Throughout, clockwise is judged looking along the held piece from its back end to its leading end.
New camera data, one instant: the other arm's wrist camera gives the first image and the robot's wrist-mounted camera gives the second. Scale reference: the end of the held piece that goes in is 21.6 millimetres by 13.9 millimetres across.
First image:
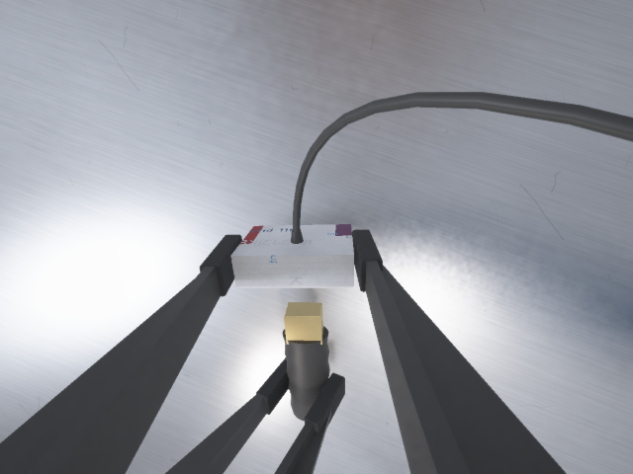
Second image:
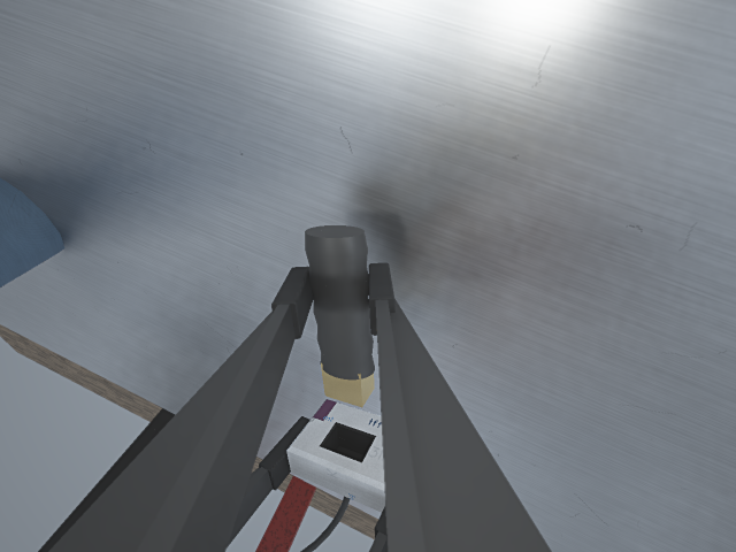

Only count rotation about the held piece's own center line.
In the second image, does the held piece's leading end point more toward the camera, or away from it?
away
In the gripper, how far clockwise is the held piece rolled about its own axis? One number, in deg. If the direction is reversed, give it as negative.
25
